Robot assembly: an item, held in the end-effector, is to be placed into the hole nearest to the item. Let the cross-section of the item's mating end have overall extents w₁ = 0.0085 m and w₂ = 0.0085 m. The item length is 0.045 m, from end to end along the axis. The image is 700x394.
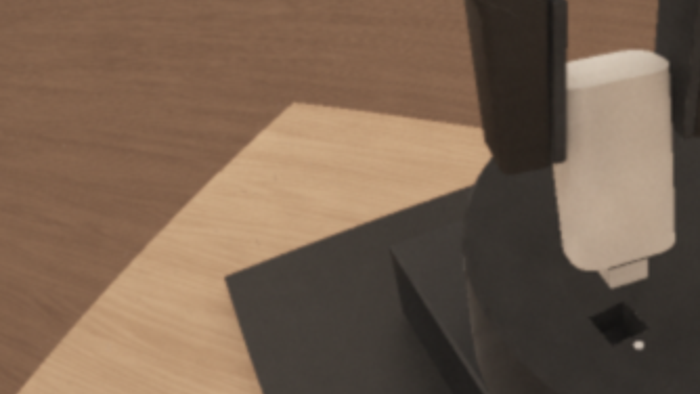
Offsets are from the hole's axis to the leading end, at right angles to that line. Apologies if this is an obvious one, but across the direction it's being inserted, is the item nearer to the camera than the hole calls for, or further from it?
further

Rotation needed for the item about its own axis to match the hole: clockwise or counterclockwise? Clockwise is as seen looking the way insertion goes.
Counterclockwise

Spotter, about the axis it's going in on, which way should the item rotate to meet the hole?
Counterclockwise

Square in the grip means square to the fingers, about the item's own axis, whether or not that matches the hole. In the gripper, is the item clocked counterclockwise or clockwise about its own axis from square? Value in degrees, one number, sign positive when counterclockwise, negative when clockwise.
0

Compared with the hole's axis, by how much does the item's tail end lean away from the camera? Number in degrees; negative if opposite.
7

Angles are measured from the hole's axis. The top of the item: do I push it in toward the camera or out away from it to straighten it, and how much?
In toward the camera, 7 degrees

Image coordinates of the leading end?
(621, 272)

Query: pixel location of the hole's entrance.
(618, 322)

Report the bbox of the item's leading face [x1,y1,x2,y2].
[596, 257, 646, 288]

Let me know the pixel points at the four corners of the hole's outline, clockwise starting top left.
(588, 317), (624, 301), (648, 328), (612, 345)

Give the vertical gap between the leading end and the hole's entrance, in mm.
12.5 mm
